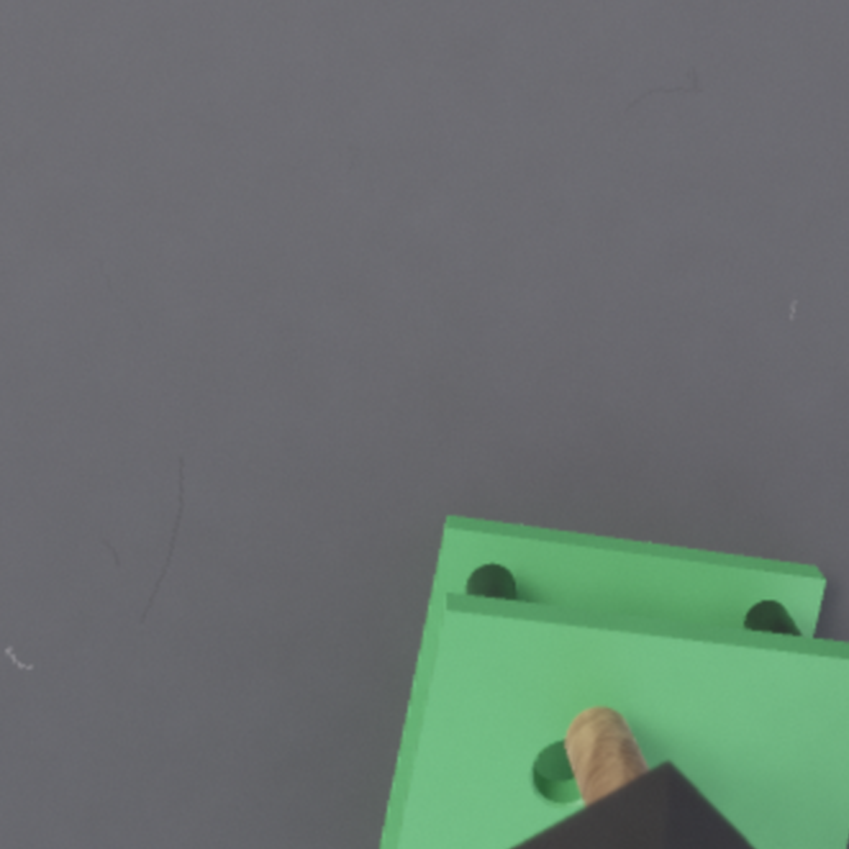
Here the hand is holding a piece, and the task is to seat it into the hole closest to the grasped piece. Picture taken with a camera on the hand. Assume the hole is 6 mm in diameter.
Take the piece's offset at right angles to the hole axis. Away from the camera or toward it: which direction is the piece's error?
Toward the camera.
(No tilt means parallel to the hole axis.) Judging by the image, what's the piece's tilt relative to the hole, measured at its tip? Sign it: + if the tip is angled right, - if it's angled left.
-3.8°
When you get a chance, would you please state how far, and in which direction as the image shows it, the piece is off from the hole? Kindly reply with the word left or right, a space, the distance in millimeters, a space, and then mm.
right 3.2 mm
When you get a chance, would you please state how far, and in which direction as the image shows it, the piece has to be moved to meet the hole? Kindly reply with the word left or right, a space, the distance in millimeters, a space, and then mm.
left 3.2 mm
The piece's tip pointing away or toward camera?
away
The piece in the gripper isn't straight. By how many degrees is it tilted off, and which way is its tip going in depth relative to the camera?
8.3°, tip away from the camera
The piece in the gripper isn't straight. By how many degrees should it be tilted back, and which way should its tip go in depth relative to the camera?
8.3°, tip toward the camera
